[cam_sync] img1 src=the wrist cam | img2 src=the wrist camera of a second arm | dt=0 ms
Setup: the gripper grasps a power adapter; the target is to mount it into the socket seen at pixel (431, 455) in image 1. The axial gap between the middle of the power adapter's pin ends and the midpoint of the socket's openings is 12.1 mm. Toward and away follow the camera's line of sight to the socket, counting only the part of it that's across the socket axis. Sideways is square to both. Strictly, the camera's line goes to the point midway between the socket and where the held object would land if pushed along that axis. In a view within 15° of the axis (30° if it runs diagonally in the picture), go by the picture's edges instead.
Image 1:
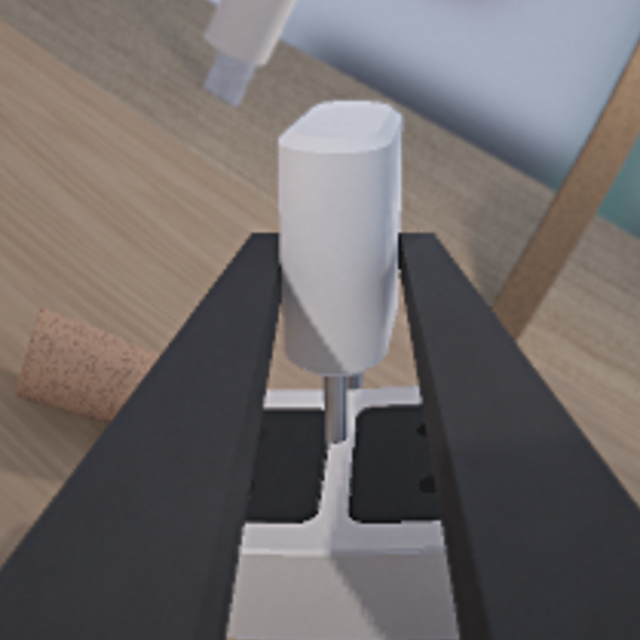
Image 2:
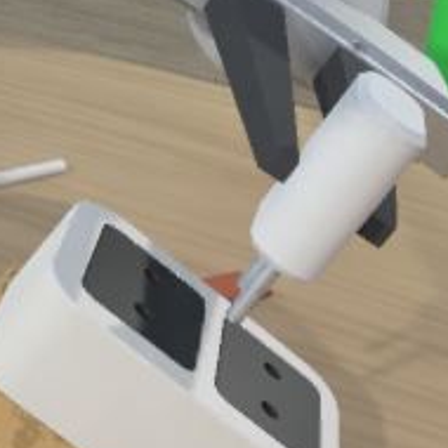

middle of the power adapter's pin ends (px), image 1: (344, 411)
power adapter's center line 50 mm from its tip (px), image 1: (344, 172)
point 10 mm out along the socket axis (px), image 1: (429, 417)
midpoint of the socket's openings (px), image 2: (148, 293)
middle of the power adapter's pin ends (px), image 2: (237, 303)
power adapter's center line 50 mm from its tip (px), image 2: (369, 136)
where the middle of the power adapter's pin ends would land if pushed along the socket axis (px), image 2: (204, 338)
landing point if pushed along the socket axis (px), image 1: (349, 457)
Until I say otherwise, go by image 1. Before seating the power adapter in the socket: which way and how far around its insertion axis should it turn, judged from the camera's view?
counterclockwise 5.8°
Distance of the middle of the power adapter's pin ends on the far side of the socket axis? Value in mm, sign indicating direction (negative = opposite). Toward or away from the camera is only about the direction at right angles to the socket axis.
+1.4
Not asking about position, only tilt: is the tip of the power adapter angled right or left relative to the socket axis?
left
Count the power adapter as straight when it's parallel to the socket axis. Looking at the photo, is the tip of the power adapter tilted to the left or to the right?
To the left.
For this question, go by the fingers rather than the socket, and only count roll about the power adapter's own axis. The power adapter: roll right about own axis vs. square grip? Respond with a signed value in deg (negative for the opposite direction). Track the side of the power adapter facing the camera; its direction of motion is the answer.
-9.8
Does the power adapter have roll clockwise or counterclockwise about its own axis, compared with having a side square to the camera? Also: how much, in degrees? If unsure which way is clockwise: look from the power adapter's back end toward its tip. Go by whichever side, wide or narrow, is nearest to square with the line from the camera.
clockwise, 9.6 degrees
